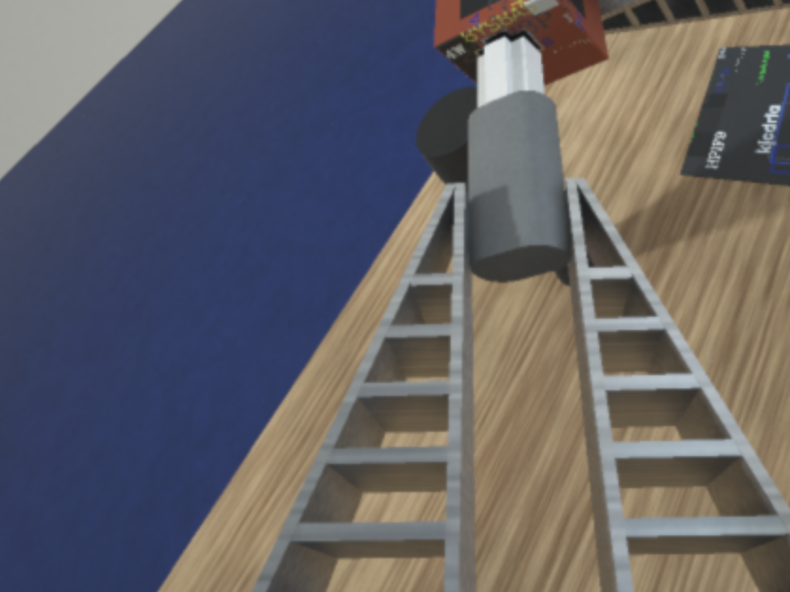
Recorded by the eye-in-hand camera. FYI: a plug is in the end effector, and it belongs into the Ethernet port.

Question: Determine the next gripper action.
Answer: It's lined up and straight, so guide it straight in.
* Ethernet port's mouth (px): [509, 50]
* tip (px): [509, 55]
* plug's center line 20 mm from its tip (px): [513, 134]
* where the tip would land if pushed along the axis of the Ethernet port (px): [508, 50]
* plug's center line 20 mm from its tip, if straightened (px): [513, 134]
